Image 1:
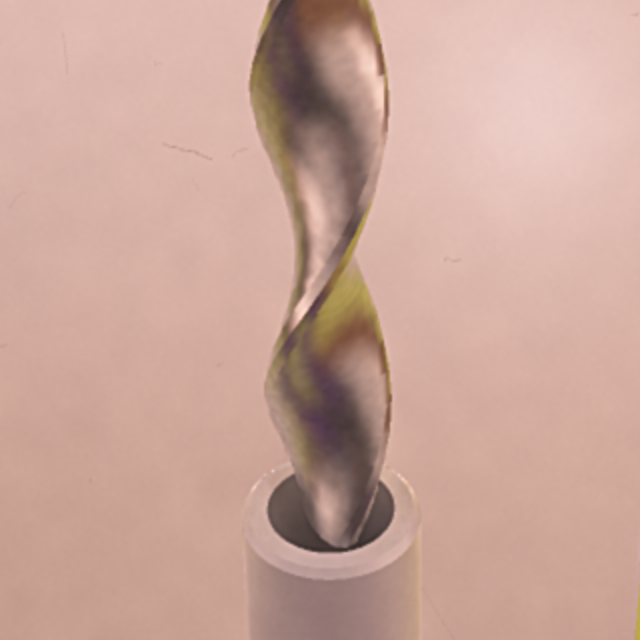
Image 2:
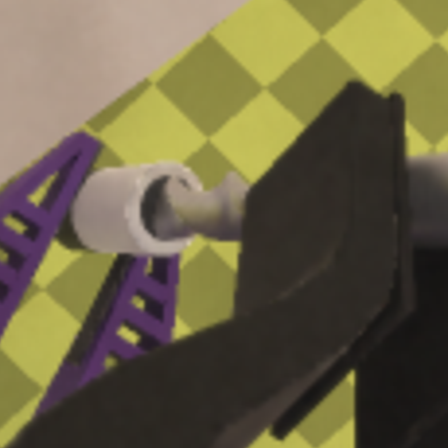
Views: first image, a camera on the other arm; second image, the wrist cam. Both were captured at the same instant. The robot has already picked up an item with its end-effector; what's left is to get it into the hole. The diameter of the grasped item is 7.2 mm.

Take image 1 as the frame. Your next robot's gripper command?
It's lined up and straight, so push it straight in.

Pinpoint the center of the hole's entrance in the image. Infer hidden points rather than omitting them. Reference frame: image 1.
[330, 506]

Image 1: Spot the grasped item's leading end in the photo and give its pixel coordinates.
[330, 504]

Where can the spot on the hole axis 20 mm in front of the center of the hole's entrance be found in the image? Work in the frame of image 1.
[322, 197]

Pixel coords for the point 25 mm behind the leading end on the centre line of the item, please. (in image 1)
[319, 106]

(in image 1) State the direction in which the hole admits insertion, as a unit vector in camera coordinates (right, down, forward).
[0.03, 0.95, 0.33]

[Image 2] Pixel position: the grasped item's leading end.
[168, 207]

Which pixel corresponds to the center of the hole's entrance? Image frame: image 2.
[168, 207]

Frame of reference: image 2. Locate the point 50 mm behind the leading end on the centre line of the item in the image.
[362, 201]

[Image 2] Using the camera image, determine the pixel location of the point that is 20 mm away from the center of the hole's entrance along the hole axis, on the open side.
[232, 205]

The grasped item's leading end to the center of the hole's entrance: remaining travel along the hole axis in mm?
0 mm

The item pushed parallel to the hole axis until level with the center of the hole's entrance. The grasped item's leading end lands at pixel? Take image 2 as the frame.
[168, 207]

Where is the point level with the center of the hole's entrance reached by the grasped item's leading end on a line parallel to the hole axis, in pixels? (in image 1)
[330, 506]

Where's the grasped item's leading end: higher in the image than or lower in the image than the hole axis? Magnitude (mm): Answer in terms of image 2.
0 mm

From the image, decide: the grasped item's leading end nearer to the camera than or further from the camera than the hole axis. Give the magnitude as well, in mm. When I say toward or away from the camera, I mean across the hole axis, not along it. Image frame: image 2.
0 mm
